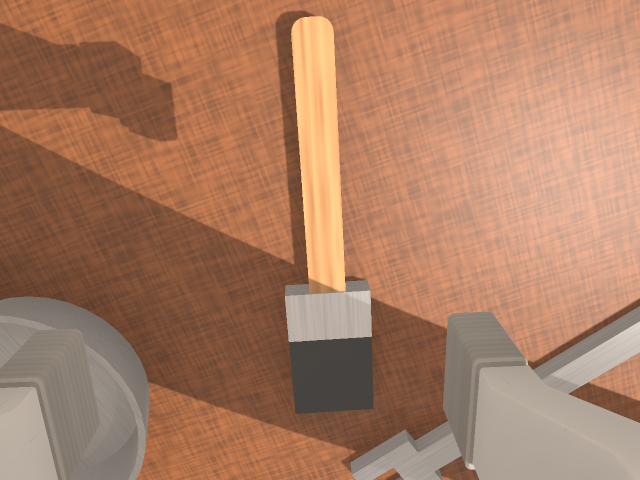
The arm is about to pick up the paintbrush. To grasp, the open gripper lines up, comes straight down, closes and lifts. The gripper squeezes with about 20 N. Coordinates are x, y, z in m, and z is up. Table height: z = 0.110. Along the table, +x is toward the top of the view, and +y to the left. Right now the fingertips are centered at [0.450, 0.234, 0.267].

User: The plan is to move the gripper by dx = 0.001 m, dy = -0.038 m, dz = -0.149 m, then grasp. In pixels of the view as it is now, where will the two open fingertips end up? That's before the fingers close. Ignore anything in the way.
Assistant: [291, 194] and [446, 188]

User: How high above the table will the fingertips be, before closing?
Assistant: 0.008 m

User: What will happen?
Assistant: It's held firmly, and lifts cleanly.
